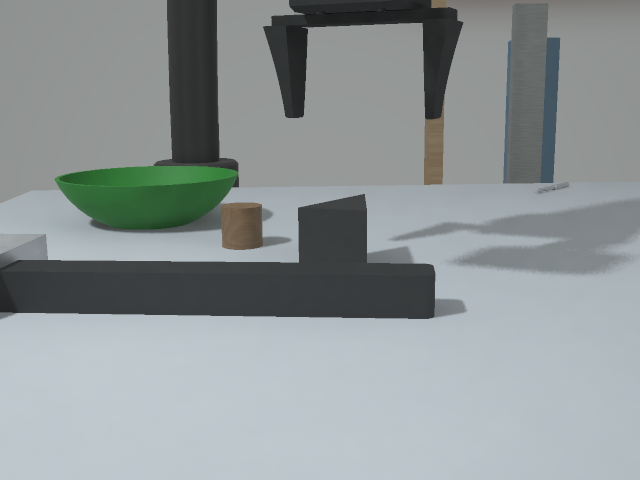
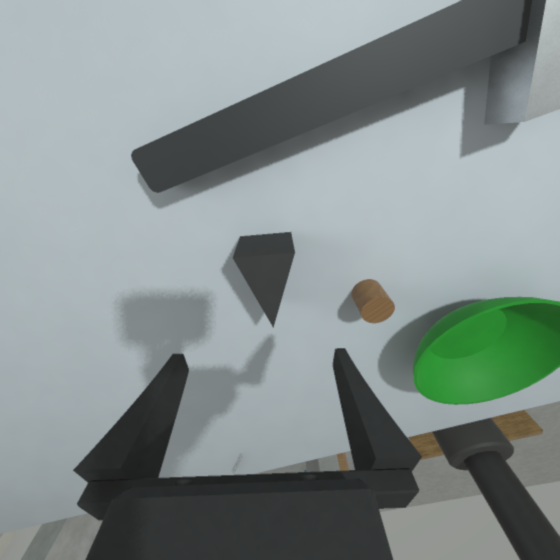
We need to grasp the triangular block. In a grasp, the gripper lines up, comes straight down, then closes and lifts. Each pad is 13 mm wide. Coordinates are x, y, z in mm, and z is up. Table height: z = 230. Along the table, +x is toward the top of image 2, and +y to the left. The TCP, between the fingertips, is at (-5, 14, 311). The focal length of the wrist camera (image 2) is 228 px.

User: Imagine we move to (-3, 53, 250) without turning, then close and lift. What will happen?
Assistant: A finger hits the triangular block on the way in.
